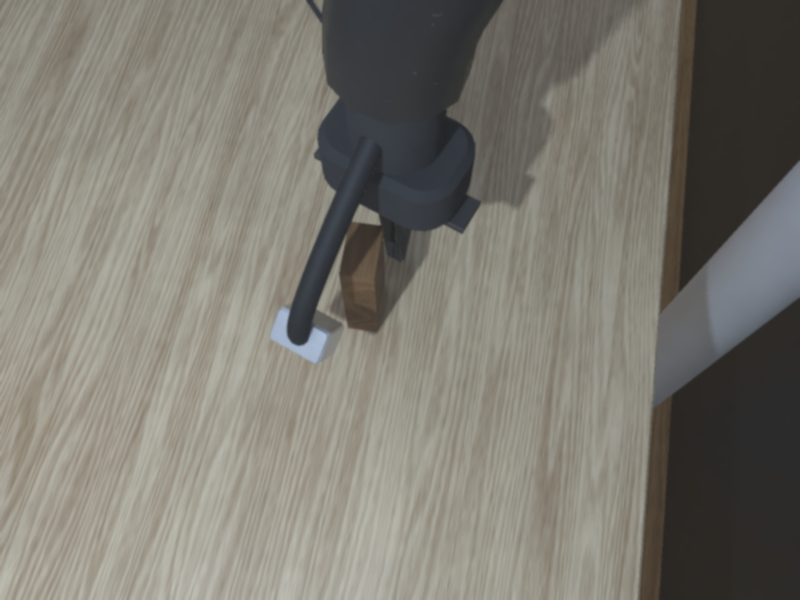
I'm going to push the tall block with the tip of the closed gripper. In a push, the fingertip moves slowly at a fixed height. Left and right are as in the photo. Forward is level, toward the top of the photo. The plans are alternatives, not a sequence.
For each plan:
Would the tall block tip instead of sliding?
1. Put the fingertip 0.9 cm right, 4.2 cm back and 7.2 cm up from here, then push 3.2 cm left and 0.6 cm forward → Yes.
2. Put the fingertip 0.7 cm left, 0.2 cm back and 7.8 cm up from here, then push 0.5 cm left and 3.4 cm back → Yes.
